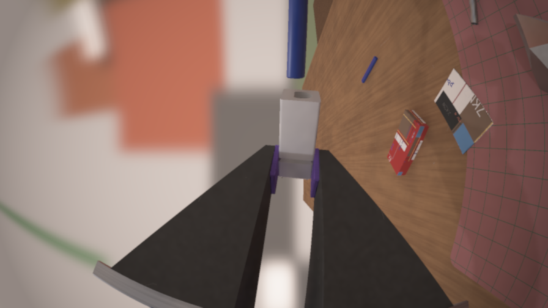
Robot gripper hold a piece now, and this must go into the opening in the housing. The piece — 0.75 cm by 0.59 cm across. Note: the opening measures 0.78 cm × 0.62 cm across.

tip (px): (293,77)
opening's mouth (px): (300,94)
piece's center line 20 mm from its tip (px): (295,18)
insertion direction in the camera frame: [-0.01, 0.83, 0.56]
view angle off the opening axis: 73 degrees
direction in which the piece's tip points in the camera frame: [-0.02, 0.87, 0.50]
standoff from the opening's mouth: 6.2 mm
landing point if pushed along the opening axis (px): (292,94)
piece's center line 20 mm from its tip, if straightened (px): (295,17)
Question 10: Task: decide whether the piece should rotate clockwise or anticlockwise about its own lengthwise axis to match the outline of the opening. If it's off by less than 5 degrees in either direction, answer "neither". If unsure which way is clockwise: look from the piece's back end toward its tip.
neither
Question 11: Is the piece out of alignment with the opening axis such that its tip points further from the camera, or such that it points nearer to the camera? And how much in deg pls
nearer, 4 degrees
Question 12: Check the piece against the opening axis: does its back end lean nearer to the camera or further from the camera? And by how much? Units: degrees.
further, 4 degrees
